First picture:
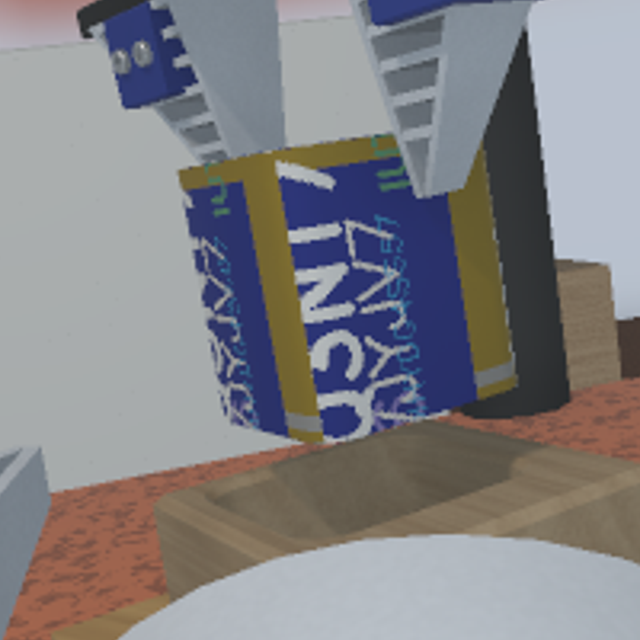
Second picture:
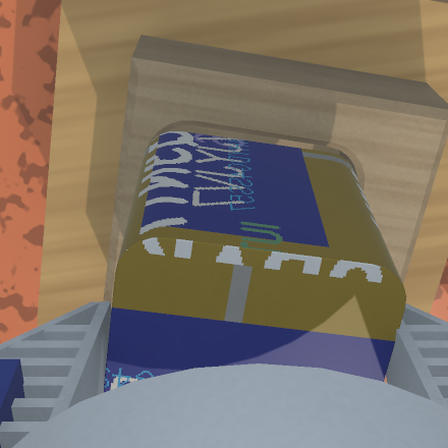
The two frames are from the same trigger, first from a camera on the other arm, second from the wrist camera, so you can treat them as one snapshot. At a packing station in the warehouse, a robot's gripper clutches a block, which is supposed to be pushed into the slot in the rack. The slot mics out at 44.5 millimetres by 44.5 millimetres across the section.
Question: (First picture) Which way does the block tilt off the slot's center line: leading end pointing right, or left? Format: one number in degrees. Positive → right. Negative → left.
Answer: 1
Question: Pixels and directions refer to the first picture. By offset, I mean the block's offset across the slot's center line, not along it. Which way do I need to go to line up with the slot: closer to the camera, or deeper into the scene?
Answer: Closer to the camera.
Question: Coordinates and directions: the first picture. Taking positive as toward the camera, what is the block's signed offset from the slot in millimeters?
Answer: -4 mm
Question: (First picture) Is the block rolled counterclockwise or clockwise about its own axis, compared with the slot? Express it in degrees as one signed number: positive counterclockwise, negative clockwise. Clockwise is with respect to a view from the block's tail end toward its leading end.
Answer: 1
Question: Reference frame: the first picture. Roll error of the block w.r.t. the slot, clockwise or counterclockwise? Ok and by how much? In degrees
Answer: 1° counterclockwise
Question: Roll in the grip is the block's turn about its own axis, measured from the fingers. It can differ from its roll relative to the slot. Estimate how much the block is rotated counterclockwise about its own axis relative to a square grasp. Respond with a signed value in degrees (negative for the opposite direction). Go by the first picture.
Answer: -9
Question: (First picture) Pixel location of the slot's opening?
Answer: (364, 479)
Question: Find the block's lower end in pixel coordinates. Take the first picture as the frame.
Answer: (368, 401)
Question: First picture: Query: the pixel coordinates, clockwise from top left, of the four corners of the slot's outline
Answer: (199, 491), (400, 432), (540, 465), (314, 543)
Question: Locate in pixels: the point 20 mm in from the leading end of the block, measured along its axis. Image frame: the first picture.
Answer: (349, 292)
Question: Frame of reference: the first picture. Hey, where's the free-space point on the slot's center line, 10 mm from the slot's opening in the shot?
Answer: (356, 424)
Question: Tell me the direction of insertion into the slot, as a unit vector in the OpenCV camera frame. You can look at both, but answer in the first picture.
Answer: [0.13, 0.98, 0.17]
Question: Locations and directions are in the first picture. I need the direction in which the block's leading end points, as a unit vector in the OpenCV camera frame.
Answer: [0.15, 0.97, 0.17]
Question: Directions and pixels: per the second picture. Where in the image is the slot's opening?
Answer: (244, 233)
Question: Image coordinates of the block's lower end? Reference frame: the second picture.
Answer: (238, 238)
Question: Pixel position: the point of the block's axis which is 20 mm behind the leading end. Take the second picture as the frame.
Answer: (241, 287)
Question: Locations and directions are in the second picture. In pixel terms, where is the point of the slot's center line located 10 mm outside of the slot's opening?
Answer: (246, 253)
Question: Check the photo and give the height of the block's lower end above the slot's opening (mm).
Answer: 13
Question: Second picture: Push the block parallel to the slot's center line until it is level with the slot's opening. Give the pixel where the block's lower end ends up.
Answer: (236, 213)
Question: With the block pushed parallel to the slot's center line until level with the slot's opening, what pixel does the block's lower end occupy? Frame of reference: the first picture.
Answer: (378, 470)
